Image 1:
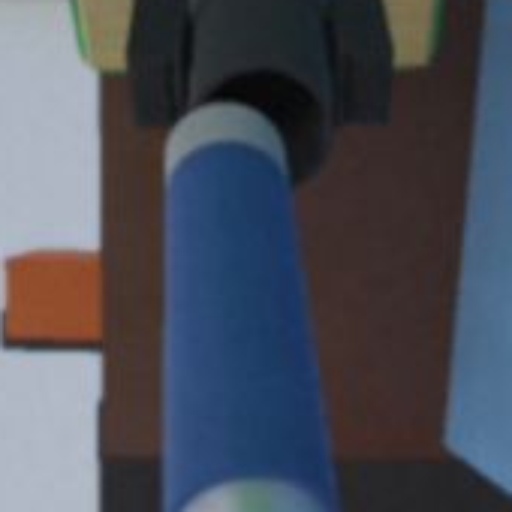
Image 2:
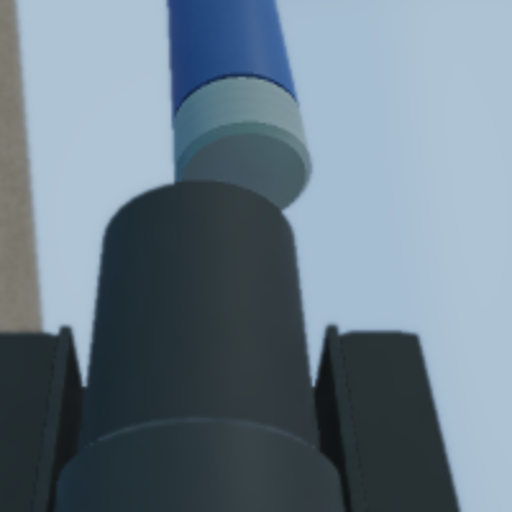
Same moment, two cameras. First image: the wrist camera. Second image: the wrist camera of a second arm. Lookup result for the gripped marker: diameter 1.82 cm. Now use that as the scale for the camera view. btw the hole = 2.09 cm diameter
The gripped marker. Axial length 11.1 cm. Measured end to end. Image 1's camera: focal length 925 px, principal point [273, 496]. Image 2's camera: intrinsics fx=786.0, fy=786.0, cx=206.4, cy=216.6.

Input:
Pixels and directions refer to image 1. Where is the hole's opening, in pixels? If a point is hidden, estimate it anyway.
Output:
[262, 133]

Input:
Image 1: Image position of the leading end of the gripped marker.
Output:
[224, 157]

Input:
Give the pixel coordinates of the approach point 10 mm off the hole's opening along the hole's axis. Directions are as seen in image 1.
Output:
[263, 167]

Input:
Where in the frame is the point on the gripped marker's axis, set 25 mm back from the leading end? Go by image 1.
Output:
[232, 255]

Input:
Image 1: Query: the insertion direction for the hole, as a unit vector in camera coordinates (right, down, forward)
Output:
[-0.03, -0.77, 0.63]

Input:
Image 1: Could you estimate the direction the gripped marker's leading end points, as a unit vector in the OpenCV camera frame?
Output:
[-0.07, -0.77, 0.64]

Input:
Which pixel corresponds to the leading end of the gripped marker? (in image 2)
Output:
[243, 180]

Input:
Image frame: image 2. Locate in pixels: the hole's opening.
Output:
[198, 248]

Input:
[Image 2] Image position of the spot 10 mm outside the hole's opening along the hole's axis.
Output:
[198, 191]

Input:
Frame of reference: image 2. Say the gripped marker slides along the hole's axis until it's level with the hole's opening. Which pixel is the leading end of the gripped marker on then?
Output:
[247, 238]

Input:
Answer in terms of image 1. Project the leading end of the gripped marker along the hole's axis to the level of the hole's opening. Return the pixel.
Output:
[225, 123]

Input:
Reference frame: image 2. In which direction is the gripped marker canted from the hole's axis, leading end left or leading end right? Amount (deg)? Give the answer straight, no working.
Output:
3 deg right

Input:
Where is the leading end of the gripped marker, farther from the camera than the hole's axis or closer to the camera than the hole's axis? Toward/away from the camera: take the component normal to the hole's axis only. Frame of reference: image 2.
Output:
Closer

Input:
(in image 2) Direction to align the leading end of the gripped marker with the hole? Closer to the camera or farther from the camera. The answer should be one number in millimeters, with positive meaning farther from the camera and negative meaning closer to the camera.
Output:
+1.6

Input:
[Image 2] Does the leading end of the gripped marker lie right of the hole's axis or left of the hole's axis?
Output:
Right

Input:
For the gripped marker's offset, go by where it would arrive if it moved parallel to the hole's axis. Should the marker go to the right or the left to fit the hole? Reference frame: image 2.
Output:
It should go to the left.

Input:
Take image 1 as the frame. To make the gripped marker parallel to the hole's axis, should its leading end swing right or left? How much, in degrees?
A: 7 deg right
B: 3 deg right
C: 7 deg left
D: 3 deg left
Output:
B

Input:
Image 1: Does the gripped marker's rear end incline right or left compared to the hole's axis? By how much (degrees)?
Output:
3 deg right
